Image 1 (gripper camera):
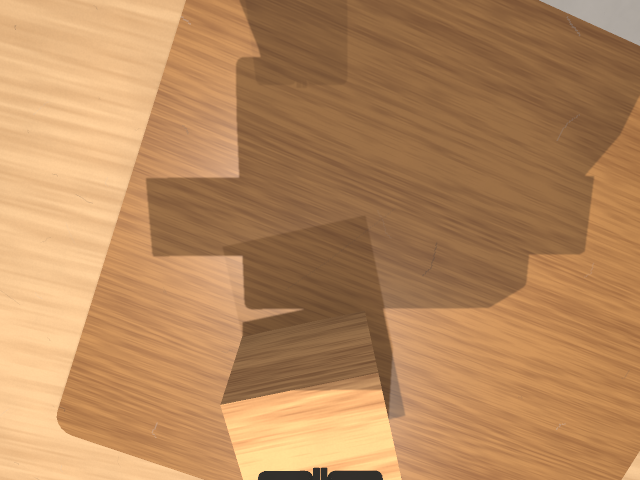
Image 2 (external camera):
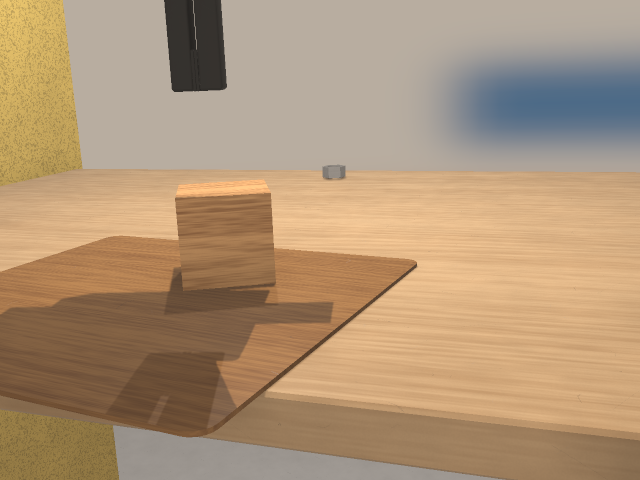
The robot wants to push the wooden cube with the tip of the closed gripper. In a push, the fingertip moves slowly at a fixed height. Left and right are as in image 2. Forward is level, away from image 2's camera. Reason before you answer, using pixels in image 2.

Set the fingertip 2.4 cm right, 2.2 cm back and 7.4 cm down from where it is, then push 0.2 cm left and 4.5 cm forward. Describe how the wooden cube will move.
Center of mass: (225, 232)
Path: (244, 217) to (248, 204)
Looking along the push, its line passes 1.8 cm right of the center of mass.
Pushing on the right turns it counterclockwise.
Answer: It slides, and turns counterclockwise by about 10° (seen from above).
